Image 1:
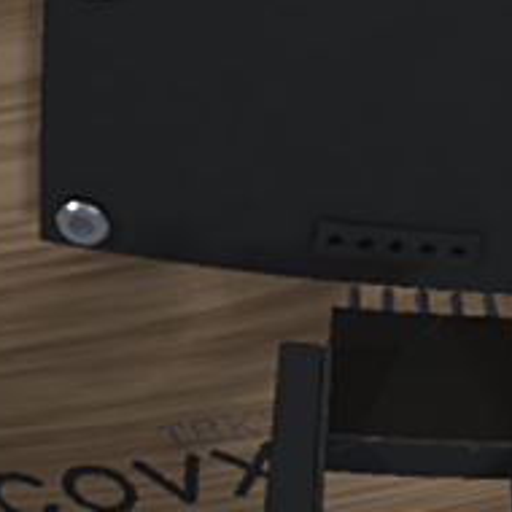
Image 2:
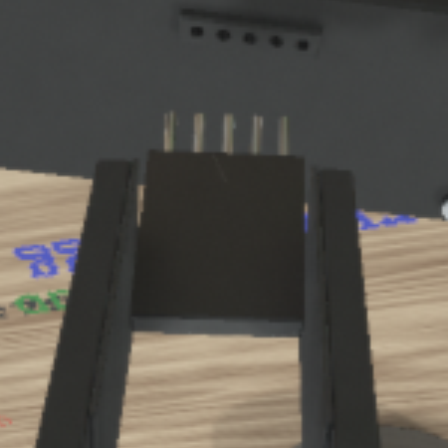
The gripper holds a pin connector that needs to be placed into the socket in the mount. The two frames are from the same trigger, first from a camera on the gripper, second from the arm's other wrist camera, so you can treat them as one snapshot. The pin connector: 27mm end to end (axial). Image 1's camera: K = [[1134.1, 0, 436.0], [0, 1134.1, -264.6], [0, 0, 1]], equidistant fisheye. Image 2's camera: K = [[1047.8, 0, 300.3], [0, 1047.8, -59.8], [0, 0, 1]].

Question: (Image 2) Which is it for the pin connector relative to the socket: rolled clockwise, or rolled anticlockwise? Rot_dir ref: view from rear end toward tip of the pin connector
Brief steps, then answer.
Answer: Across its tip, its midline runs from (166, 114) to (289, 120)
Matched to the socket, that would run from (167, 112) to (289, 122)
So it's rolled about 3° anticlockwise
Answer: Anticlockwise
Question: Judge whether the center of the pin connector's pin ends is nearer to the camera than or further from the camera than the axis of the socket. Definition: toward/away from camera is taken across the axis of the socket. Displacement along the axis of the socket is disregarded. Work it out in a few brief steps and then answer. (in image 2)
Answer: Image 2: tip at (228, 117), socket at (249, 38)
Image 1: tip at (421, 295), socket at (396, 248)
Let g be the gap along the axis, d the offset away from image 2's camera, and s the offset to the right in image 2
s ≈ -1.6 mm
In image 2 it looks 10.0 mm out along the axis: 0.69 g + 0.72 d + 0.01 s = 10.0
In image 1 it looks 5.2 mm out along the axis: 0.63 g - 0.76 d - 0.16 s = 5.2
Solving: g = 11.4 mm, d = 3.0 mm
Answer: Further
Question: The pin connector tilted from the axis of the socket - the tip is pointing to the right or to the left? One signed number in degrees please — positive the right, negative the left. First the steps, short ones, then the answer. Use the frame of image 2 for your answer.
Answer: Tip at (228, 117)
20 mm back along its center line: (220, 268)
If it were straight, that would be at (212, 254)
The difference has a component of 9.4 px to the right
At about 9.06 px/mm, that's 9.4 / 9.06 = 1.0 mm
Its rear end leans asin(1.0 / 20) = 3° that way, so its tip points to the left
Answer: -3
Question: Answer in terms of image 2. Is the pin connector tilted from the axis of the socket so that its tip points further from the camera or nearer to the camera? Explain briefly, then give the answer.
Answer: If it were straight, the pin connector would be seen about 48° from end-on
It's seen about 56° from end-on
Its rear end leans 56 - 48 = 8° further from the camera, so its tip points nearer to the camera
Answer: Nearer
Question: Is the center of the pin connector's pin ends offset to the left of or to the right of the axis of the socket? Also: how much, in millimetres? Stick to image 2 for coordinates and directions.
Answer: 1.6 mm left
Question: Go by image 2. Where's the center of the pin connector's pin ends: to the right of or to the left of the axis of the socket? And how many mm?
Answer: 1.6 mm left
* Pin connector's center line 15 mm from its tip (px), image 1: (429, 380)
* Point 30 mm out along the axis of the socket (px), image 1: (416, 442)
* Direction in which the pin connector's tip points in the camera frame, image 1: [-0.06, -0.09, 0.99]
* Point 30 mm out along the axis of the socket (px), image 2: (229, 228)
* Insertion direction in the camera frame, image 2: [0.03, -0.62, 0.79]
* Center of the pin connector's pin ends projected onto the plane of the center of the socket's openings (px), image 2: (236, 53)
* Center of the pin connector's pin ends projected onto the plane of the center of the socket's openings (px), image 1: (413, 229)
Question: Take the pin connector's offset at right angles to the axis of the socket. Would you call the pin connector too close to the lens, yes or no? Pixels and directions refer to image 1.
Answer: Yes
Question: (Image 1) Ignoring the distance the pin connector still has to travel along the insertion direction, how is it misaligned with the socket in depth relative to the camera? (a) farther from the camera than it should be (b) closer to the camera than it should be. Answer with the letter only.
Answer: b
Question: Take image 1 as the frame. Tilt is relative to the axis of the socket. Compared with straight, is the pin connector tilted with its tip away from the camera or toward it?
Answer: It's tilted with its tip away from the camera.
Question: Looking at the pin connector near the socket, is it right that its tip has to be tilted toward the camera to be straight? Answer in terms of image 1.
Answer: Yes
